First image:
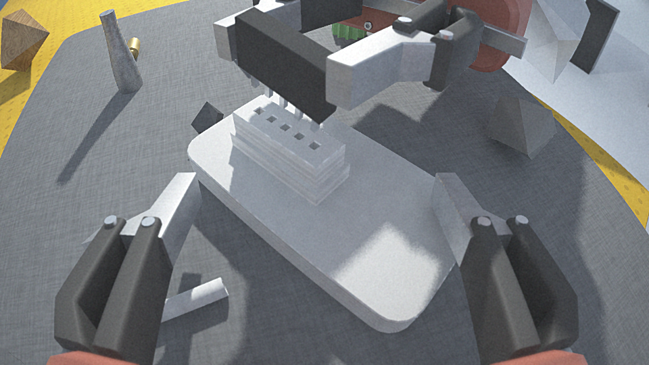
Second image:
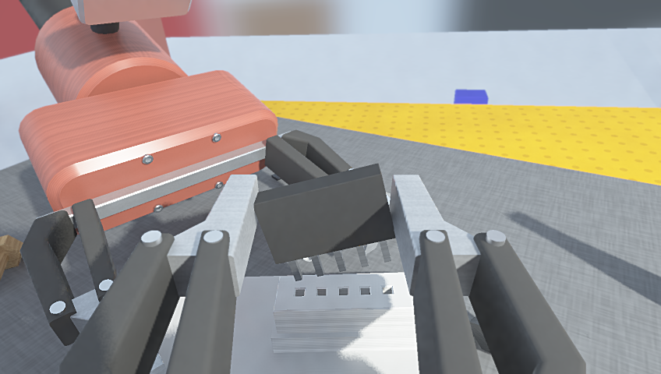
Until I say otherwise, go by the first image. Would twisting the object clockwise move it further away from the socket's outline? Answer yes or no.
No
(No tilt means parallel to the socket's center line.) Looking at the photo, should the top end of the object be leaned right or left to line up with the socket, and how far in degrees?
Left, 4°
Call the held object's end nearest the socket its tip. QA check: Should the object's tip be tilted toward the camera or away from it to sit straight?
The tip should be tilted 12° toward the camera.
